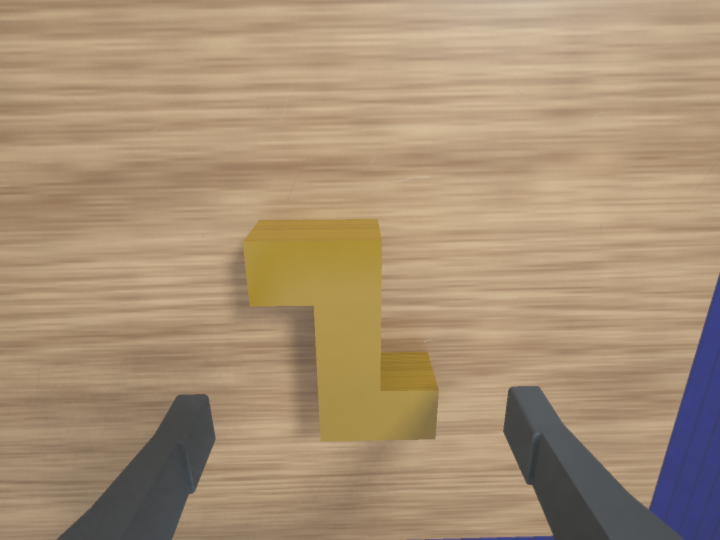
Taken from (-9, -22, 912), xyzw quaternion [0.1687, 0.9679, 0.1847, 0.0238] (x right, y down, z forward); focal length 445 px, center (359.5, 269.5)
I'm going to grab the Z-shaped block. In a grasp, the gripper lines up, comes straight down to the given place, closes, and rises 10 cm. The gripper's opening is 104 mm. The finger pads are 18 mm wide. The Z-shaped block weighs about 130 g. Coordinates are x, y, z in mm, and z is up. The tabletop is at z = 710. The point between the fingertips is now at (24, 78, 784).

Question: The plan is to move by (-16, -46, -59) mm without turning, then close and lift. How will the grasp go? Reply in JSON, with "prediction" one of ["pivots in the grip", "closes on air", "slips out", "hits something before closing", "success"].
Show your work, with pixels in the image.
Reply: Open fingertips: (237, 236) and (474, 231)
Their height above the table: 15 mm
Way in: clear.
The fingers overlap it by 18 mm from their tips.
Width at the pads: 56 mm
Once gripped, the pads press on it about 5° from head-on.
Weight: about 130 g
Center of mass: (348, 331), 49 mm horizontally from the middle of where it's gripped
The pads can hold that.
Answer: {"prediction": "success"}
